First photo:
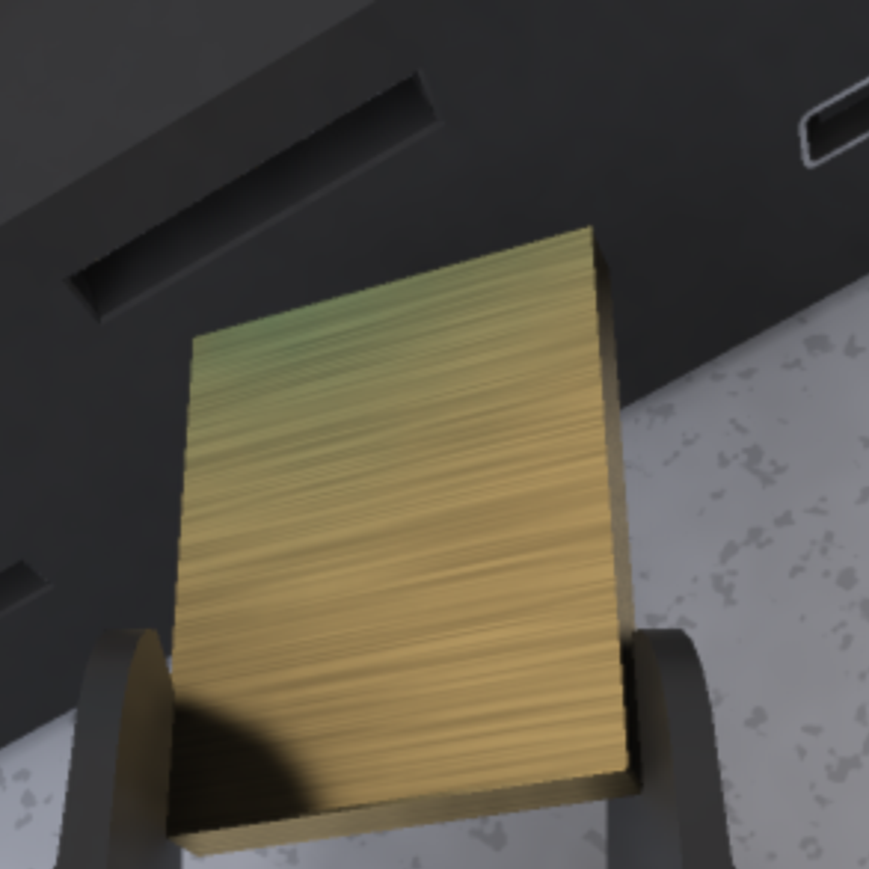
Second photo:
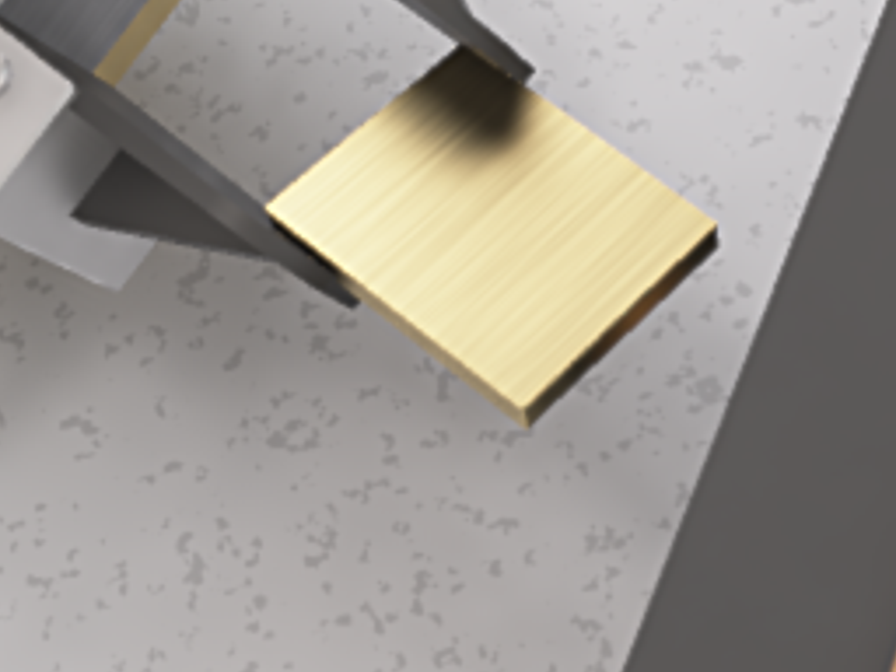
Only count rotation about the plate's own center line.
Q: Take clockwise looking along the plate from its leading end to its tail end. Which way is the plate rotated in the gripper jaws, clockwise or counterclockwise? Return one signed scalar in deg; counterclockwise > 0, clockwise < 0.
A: -22.8

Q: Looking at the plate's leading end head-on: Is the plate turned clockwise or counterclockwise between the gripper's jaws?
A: clockwise

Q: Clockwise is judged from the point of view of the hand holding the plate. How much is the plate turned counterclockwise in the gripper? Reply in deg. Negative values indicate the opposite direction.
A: 22.8
